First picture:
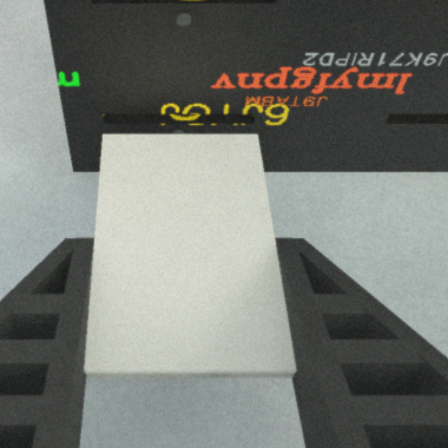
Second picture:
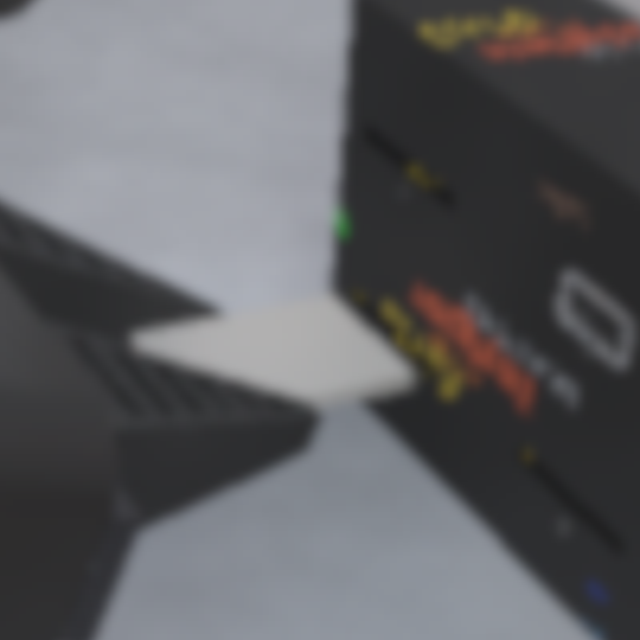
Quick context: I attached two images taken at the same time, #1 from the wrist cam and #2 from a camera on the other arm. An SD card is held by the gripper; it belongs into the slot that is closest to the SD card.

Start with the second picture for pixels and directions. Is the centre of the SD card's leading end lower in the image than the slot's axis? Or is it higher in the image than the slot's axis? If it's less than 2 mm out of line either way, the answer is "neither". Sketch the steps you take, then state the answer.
Leading end at x=371, y=339, slot at x=392, y=333
Gap along the axis ≈ 3.4 mm
Pushed straight in, it lands at x=392, y=334
Its miss has a component of 0.9 px toward the bottom of the picture
Scale that way ≈ 7.08 px/mm
Offset = 0.9 / 7.08 = 0.1 mm
Answer: neither

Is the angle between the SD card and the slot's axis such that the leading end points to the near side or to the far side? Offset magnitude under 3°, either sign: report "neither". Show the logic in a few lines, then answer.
If it were straight, the SD card would be seen about 63° from end-on
It's seen about 63° from end-on
Its back end leans 63 - 63 = 0°
Answer: neither
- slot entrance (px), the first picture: x=178, y=118
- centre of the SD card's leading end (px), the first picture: x=180, y=137
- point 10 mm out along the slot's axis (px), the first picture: x=181, y=174
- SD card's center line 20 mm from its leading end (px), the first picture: x=185, y=267
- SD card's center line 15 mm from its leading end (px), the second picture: x=277, y=359
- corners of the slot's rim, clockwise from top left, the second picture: x=351, y=287, x=437, y=366, x=435, y=382, x=350, y=302
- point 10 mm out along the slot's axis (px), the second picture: x=330, y=347
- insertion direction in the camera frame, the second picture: [0.93, -0.15, 0.34]
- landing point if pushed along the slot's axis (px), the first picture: x=179, y=119

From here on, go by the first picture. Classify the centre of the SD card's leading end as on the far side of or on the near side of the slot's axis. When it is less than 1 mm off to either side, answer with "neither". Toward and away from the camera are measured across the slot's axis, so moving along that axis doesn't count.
neither
